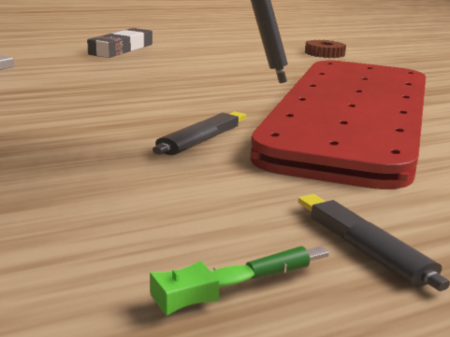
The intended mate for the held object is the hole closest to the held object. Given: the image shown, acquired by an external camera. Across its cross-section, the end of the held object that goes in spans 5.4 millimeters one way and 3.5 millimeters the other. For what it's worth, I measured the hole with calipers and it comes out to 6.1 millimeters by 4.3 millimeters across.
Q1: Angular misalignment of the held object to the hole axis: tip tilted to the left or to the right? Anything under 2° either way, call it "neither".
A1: right

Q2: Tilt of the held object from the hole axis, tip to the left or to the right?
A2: right

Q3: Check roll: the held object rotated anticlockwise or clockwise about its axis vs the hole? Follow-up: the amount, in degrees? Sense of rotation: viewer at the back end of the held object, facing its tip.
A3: Hard to tell from this view: probably between 3° anticlockwise and 43° anticlockwise. A closer look or another angle would help.

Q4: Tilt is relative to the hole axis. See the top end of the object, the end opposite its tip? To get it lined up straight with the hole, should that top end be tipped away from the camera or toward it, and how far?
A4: Toward the camera, 4 degrees.

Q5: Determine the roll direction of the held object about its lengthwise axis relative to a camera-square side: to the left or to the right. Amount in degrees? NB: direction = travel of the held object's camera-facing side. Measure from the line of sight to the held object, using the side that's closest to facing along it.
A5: Hard to tell from this view: somewhere between 13° left and 27° right. I'd look again from closer, or from another side.

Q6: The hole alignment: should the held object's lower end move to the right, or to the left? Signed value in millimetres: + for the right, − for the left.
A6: -2.1
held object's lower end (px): [283, 82]
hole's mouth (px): [274, 134]
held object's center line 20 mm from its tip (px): [271, 39]
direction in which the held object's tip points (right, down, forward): [0.28, 0.90, 0.34]
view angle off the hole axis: 71°
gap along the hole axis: 24.9 mm
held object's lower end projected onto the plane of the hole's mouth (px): [279, 133]
